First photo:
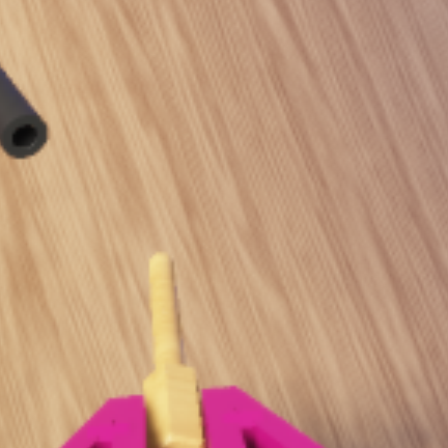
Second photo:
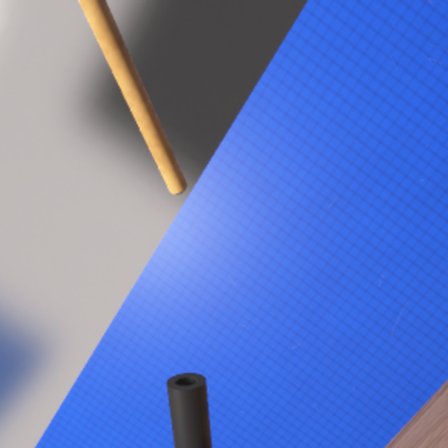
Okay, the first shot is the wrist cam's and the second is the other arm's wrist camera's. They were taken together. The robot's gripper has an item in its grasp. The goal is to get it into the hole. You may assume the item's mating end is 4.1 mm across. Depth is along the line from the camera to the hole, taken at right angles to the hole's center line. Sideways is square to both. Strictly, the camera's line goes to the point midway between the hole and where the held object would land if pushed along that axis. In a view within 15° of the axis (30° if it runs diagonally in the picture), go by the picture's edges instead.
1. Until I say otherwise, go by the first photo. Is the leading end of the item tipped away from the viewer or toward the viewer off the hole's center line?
Away

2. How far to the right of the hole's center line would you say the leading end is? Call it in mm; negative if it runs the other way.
+5.3

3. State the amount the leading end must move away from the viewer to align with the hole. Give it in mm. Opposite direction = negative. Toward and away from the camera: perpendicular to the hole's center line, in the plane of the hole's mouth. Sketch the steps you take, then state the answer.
The first photo: leading end at [161, 262], hole at [25, 137]
The second photo: leading end at [180, 190], hole at [186, 381]
Let g be the gap along the axis, d the offset away from the first photo's camera, and s the offset to the right in the first photo
s ≈ 5.3 mm
In the first photo it looks 29.3 mm out along the axis: 0.6 g + 0.8 d - 0.02 s = 29.3
In the second photo it looks 40.4 mm out along the axis: 0.91 g + 0.18 d + 0.39 s = 40.4
Solving: g = 40.9 mm, d = 6.1 mm
So: -6.1

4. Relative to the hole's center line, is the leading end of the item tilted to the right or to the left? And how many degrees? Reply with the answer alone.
13 deg right
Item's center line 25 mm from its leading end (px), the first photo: [167, 330]
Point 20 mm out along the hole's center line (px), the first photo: [67, 193]
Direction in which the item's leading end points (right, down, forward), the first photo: [-0.10, -0.34, 0.94]
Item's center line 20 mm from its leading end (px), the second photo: [136, 97]
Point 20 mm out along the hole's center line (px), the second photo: [177, 297]
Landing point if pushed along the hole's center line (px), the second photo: [197, 367]
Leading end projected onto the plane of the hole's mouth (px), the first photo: [62, 139]

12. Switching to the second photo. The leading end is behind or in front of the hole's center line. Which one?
Behind
